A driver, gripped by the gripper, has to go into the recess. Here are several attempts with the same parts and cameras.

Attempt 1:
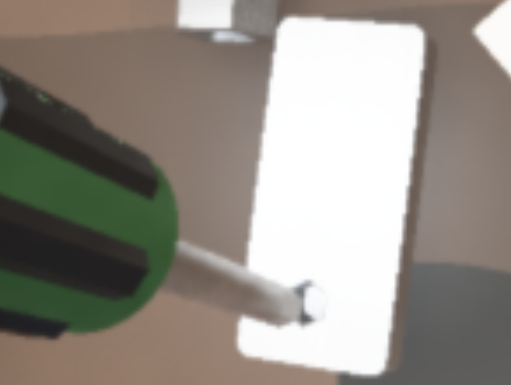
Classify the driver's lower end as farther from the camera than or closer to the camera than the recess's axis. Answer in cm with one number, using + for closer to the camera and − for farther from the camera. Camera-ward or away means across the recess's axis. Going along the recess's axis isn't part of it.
0.18
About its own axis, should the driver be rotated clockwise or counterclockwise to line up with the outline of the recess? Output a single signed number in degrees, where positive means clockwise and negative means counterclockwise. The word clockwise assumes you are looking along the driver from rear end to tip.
-2
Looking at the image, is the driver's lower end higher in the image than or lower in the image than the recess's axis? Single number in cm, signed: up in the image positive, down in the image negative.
-0.04
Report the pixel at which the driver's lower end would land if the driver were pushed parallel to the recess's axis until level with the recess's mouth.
[314, 305]

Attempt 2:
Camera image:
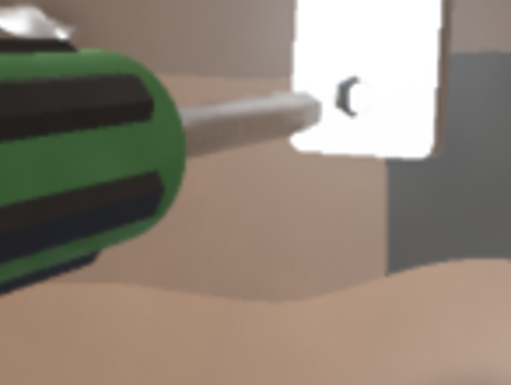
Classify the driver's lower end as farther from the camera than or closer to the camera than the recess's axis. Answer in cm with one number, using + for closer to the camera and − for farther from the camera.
0.13
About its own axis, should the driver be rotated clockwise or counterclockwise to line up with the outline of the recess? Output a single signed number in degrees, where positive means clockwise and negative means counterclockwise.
1
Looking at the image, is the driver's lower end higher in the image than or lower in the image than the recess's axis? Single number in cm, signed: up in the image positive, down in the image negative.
-0.36
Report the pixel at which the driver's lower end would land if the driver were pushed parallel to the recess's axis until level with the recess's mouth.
[356, 115]

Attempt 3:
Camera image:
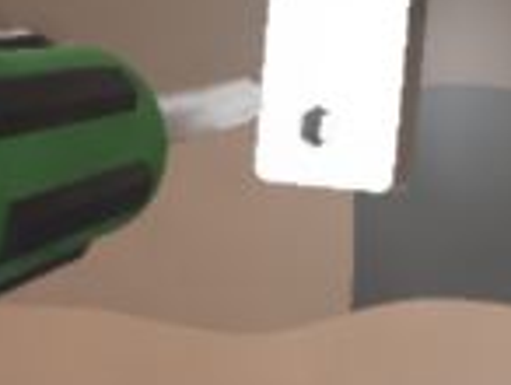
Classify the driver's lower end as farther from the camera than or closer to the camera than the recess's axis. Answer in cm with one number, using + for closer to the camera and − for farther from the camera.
-0.31
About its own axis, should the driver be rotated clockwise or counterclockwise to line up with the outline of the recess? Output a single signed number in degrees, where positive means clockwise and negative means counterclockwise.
4
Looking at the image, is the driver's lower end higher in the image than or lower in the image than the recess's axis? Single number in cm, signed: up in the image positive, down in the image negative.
0.32
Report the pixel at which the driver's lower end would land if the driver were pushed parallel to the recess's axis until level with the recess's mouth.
[305, 109]

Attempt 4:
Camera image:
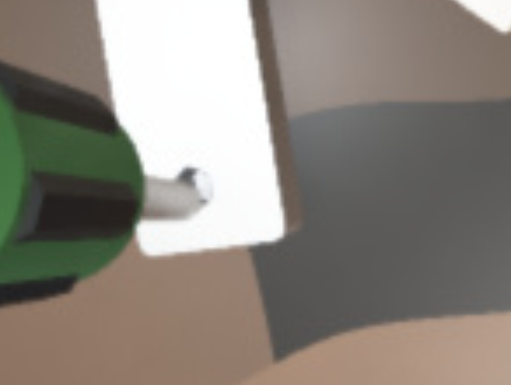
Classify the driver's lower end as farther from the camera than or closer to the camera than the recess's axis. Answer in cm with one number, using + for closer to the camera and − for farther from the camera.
0.09
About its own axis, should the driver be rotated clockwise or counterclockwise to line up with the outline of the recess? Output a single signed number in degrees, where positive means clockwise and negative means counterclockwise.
0
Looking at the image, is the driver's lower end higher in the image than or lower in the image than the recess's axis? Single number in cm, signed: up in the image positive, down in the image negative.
-0.17
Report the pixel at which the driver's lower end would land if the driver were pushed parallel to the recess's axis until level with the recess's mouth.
[199, 197]

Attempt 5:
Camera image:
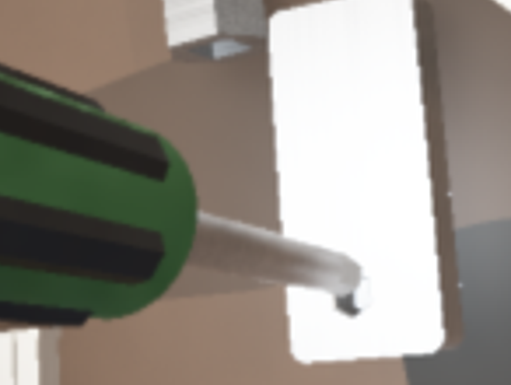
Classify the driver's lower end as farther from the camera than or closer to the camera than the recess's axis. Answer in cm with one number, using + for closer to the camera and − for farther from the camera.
0.23
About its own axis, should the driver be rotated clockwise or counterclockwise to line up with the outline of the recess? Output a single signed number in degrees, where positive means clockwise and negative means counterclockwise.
-12
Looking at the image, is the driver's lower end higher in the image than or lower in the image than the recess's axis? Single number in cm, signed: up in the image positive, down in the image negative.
0.33
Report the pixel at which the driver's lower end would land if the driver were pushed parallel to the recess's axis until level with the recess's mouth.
[362, 275]

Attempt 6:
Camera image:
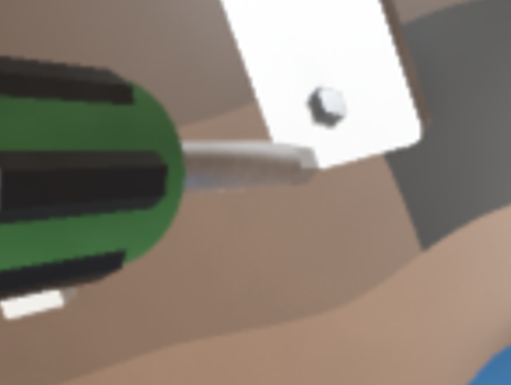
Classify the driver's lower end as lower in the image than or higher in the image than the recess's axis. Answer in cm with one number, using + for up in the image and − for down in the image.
-0.44
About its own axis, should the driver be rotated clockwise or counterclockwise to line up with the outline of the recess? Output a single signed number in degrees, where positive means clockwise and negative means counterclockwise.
4
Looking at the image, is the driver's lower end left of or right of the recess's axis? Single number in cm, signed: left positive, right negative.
-0.19
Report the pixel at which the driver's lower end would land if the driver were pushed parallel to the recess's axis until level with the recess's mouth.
[335, 129]

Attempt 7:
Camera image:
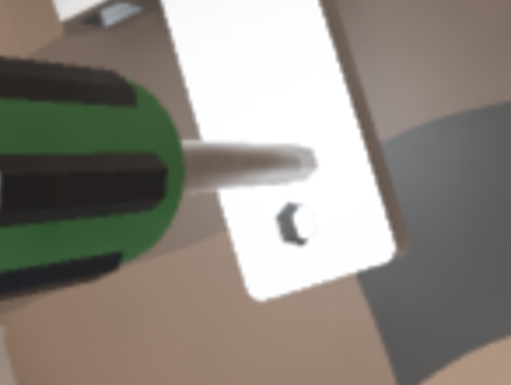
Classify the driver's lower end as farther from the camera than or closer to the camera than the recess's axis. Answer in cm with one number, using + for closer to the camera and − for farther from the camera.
0.48
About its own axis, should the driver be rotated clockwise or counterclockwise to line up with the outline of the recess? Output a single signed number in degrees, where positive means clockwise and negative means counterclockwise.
-1
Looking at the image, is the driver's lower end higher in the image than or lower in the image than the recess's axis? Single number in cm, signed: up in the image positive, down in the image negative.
1.11
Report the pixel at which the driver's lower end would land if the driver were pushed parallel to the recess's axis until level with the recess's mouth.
[312, 162]
